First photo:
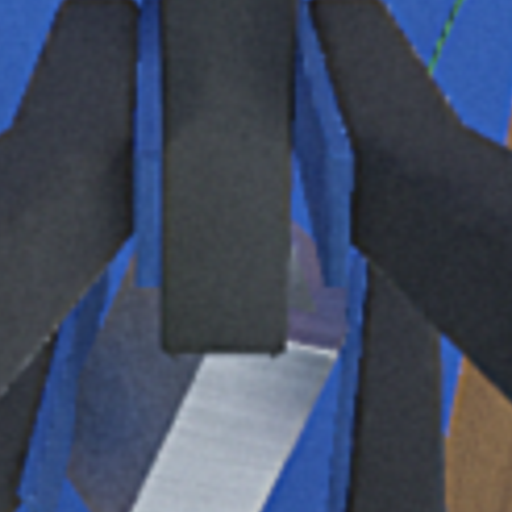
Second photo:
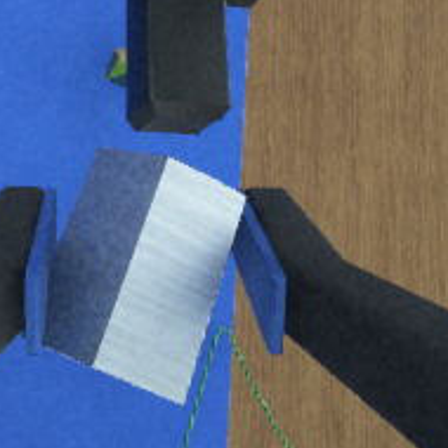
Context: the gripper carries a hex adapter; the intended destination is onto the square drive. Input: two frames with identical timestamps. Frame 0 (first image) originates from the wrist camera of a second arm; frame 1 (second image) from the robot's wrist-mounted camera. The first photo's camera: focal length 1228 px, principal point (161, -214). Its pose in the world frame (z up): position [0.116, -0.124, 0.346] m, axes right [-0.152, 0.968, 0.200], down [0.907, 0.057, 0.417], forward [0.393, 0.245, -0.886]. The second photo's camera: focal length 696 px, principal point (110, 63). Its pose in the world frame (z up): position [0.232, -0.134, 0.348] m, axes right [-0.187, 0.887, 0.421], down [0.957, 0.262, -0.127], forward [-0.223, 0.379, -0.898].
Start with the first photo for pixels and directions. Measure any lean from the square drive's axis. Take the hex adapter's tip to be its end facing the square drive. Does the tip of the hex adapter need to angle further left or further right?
Further left
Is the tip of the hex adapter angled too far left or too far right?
Too far right
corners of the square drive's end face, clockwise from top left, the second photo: (133, 132), (153, 114), (223, 118), (198, 136)
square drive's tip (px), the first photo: (221, 325)
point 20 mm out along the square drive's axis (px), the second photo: (181, 264)
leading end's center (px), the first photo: (254, 263)
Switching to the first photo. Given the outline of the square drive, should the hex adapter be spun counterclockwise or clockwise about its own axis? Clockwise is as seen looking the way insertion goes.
counterclockwise
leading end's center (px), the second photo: (171, 182)
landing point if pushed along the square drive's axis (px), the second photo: (170, 152)
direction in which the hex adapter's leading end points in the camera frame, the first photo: [0.36, -0.90, -0.24]
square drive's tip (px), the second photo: (177, 125)
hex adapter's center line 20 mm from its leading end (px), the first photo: (192, 394)
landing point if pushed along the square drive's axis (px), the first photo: (255, 224)
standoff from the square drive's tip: 0.52 cm
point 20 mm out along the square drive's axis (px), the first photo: (218, 485)
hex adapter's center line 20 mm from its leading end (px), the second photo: (131, 296)
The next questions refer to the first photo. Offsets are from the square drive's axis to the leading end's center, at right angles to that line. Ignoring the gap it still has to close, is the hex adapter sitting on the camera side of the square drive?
No
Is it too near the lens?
No
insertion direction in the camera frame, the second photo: [0.00, -0.94, 0.34]
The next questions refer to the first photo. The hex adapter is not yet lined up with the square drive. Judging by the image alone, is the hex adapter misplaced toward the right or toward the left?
Toward the right
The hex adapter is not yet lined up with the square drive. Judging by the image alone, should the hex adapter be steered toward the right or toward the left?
Toward the left
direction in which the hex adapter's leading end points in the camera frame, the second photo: [0.36, -0.85, 0.38]
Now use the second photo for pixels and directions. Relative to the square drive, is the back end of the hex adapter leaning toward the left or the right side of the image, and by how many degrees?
Toward the left side, 20 degrees
